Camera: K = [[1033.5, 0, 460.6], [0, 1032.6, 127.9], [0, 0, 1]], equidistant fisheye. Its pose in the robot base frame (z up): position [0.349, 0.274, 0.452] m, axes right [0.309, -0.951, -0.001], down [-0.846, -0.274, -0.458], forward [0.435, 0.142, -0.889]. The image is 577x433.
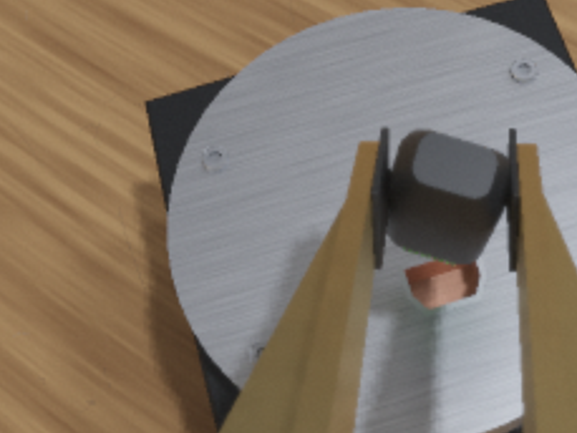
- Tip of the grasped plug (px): (435, 235)
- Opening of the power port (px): (445, 280)
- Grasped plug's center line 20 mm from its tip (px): (443, 207)
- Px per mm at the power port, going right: 5.3
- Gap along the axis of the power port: 18 mm
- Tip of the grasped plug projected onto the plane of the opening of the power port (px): (437, 269)

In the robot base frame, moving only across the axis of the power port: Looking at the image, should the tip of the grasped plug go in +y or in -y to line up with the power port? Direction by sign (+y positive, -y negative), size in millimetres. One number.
-2

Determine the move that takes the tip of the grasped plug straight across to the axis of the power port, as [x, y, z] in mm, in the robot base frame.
[-1.6, -2.1, 0.0]

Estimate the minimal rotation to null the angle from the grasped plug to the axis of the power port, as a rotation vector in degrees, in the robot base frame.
[-7, 7, 0]

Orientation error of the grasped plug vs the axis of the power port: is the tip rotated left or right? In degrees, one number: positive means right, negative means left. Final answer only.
-4

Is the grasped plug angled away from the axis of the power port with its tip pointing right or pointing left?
Left

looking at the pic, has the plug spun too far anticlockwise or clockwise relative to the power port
clockwise

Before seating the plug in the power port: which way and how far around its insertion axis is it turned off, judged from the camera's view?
clockwise 34°

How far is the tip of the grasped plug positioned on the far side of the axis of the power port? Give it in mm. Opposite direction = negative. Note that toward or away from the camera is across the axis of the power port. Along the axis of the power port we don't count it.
2

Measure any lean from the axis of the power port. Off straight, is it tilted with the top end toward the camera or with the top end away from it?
Top toward
